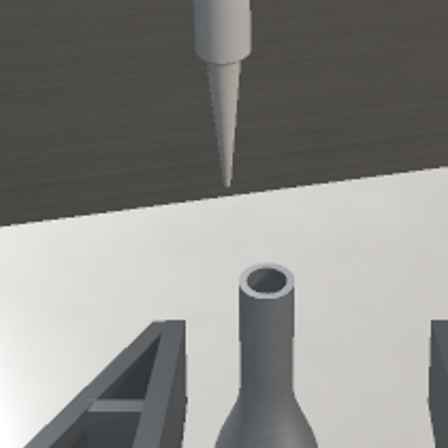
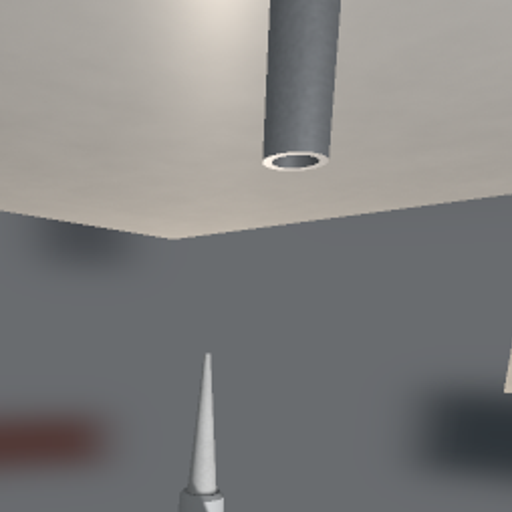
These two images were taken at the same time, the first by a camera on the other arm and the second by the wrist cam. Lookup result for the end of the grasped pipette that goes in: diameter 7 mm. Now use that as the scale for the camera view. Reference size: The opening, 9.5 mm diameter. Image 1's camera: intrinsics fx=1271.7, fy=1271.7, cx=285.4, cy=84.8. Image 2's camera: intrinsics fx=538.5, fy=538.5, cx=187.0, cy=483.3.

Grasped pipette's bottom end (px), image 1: (227, 184)
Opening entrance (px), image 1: (266, 280)
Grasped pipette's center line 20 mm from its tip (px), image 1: (224, 104)
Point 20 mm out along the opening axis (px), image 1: (267, 212)
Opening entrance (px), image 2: (295, 161)
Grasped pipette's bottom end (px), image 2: (207, 354)
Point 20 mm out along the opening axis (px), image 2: (288, 267)
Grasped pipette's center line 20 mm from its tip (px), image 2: (203, 442)
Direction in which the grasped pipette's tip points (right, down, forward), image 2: [0.03, -0.96, -0.28]
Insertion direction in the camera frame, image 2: [0.01, -0.96, -0.28]
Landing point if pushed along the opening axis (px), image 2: (211, 161)
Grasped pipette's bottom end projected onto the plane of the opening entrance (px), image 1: (229, 323)
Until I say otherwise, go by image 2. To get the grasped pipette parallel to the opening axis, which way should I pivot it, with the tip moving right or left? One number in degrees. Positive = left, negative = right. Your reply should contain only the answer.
1
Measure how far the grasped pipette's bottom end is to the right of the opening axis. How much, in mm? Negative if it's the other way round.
-16.9
